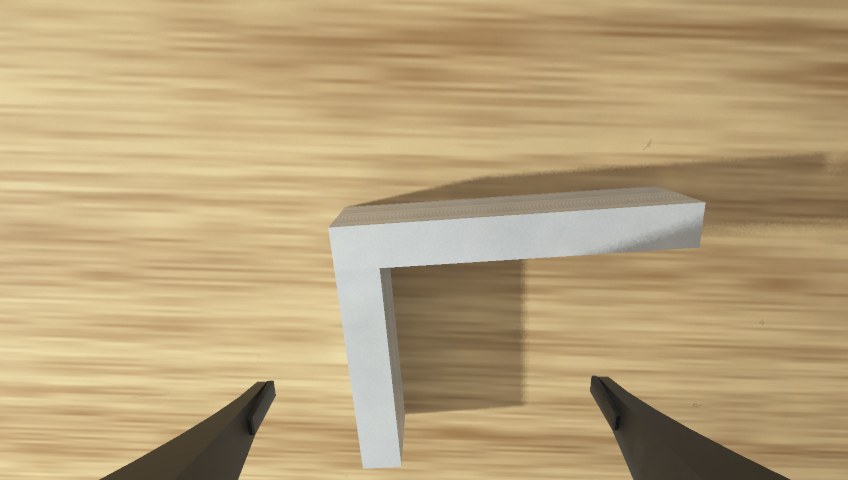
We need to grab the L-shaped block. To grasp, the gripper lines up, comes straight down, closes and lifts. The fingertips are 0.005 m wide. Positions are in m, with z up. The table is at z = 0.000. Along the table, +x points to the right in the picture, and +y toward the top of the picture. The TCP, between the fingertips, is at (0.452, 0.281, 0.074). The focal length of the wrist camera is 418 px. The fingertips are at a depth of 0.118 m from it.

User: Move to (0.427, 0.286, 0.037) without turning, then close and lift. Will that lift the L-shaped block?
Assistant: No.
